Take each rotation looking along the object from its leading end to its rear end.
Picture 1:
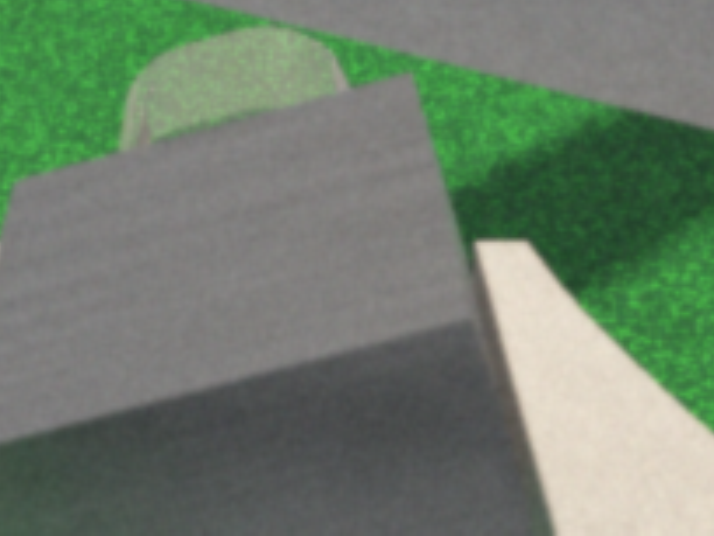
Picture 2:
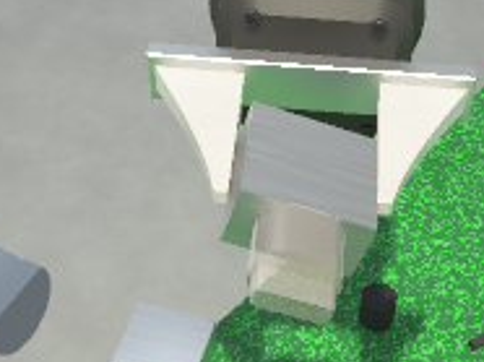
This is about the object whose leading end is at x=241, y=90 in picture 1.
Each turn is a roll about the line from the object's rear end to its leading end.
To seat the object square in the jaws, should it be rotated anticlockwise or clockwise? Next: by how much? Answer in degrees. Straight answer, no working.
anticlockwise, 17°
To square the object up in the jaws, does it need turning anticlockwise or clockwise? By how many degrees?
anticlockwise, 17°
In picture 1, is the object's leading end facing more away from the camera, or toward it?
away
